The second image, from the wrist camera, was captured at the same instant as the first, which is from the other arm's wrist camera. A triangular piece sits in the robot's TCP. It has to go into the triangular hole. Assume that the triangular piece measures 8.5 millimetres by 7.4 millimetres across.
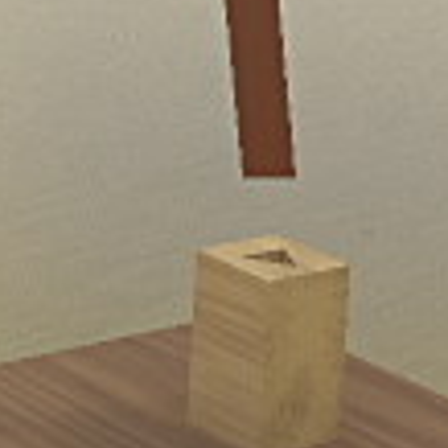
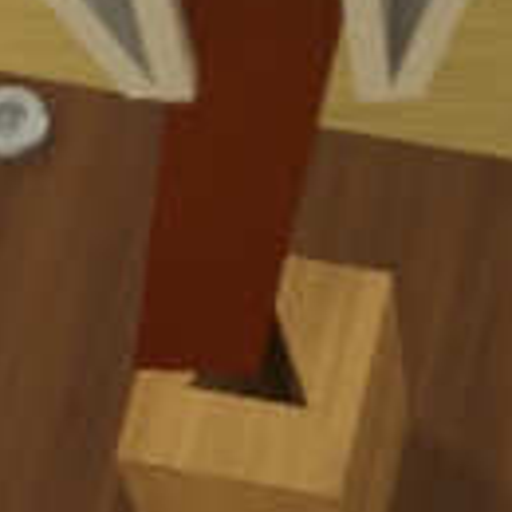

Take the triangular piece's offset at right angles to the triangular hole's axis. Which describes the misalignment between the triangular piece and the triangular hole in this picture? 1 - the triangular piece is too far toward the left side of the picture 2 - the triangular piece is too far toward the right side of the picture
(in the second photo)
1

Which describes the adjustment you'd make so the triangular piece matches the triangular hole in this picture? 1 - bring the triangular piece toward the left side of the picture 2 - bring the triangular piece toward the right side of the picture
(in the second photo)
2

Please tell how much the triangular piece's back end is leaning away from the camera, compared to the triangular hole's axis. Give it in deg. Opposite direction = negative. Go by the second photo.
-6

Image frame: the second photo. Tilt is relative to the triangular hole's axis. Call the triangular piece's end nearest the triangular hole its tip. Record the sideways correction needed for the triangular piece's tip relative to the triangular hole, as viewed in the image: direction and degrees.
Right, 9°

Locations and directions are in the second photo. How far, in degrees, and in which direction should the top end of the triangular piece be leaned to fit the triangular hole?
9° to the left

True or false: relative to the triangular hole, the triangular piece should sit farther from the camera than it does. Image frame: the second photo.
True

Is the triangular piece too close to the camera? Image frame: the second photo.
Yes.

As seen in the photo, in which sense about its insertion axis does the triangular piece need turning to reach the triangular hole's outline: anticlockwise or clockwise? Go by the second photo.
clockwise

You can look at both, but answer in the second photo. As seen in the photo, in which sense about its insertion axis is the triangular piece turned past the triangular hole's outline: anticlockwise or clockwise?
anticlockwise
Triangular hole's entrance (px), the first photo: (273, 257)
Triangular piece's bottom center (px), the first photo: (271, 172)
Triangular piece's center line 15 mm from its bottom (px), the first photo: (262, 82)
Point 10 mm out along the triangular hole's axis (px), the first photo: (276, 195)
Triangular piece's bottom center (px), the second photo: (197, 339)
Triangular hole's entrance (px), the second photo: (255, 364)
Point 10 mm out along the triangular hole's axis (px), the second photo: (242, 308)
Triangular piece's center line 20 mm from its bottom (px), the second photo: (216, 228)
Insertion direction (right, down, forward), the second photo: [0.00, 0.38, 0.93]
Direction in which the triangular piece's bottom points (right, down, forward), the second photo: [-0.17, 0.32, 0.93]
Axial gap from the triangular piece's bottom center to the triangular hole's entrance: 0.0124 m
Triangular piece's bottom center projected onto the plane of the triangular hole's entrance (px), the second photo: (216, 408)
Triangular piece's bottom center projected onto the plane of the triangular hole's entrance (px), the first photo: (267, 248)
